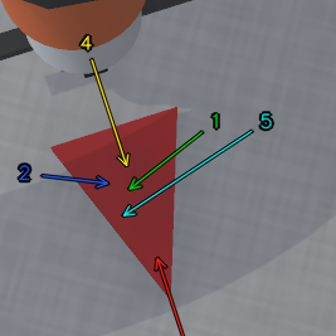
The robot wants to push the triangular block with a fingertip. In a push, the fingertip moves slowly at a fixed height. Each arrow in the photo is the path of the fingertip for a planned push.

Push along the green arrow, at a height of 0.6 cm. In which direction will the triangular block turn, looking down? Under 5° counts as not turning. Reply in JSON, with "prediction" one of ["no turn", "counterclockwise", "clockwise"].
{"prediction": "counterclockwise"}
